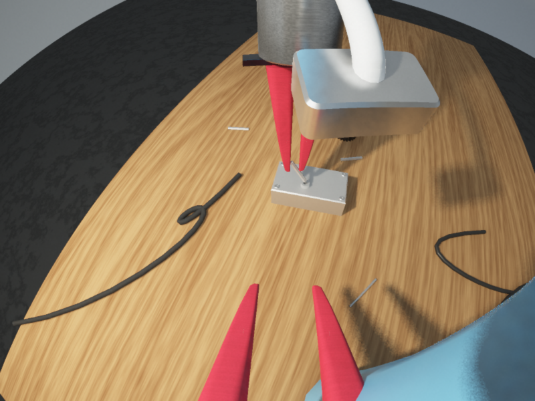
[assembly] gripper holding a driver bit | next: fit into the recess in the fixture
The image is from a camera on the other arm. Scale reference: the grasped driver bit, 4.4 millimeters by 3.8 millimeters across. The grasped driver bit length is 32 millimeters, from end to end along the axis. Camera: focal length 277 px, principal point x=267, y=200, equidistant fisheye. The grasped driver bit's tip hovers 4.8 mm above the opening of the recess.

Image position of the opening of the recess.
x=305, y=182
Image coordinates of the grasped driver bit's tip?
x=305, y=181
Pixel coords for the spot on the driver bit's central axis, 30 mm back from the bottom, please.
x=292, y=163
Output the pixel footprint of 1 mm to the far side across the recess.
0.7
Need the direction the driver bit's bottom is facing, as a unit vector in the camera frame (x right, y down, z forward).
[0.53, 0.57, 0.62]
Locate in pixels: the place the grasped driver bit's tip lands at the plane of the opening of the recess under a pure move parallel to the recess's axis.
x=304, y=183
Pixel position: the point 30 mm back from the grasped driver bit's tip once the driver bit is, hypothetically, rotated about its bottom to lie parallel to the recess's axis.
x=307, y=162
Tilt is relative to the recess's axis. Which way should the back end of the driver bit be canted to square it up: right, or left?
It should be canted right.
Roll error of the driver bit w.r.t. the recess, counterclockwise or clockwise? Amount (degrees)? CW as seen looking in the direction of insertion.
Unclear from this view: probably between 31.0° clockwise and 45.0° counterclockwise. I'd look again from closer, or from another side.
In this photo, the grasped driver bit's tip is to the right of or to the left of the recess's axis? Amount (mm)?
left, 0.4 mm
